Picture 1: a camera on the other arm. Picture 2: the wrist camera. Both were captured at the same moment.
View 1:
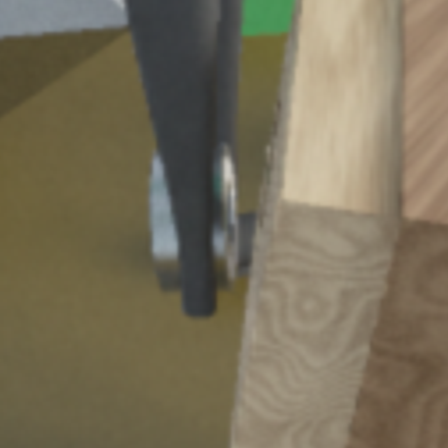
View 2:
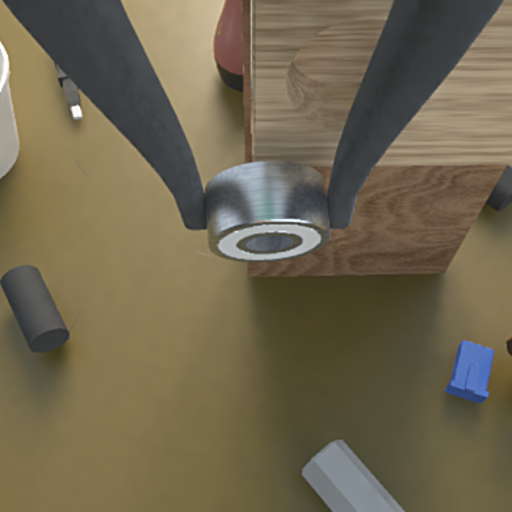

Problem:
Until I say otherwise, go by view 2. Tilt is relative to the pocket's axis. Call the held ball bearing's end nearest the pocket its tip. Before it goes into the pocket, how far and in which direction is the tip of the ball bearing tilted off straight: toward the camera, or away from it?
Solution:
13° toward the camera
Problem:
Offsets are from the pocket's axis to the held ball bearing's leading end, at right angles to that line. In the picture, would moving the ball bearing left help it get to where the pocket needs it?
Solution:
No
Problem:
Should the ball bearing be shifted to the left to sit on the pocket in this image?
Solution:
No
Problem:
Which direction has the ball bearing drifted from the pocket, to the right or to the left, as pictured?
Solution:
It has drifted to the left.
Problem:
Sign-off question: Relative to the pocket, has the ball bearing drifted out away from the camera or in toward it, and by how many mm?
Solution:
Out away from the camera, 26 mm
